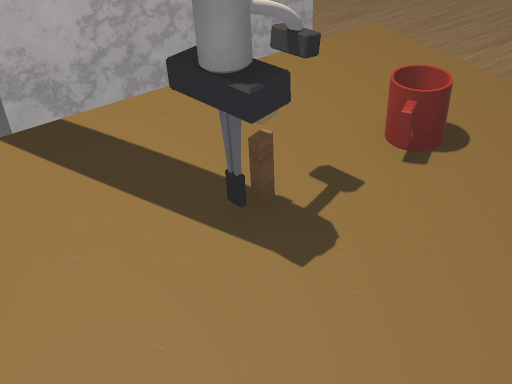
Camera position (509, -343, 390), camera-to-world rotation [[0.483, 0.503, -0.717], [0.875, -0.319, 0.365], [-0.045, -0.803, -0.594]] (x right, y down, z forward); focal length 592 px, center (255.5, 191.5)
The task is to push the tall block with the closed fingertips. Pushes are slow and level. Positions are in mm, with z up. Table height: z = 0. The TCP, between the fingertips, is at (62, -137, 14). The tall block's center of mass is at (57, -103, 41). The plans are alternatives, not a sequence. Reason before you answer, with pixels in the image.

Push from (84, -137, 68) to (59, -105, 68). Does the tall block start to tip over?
Center of mass: (262, 168)
Path: (243, 169) to (260, 148)
The push is 68 mm up, and the edge of the base is 13 mm past the center of mass.
Tipping takes table friction over about 0.2, and most tables have more.
Answer: Yes

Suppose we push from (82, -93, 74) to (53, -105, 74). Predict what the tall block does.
Center of mass: (262, 168)
Path: (282, 150) to (257, 140)
The push is 74 mm up, and the edge of the base is 7 mm past the center of mass.
Tipping takes table friction over about 0.1, and most tables have more.
Answer: It starts to tip over.
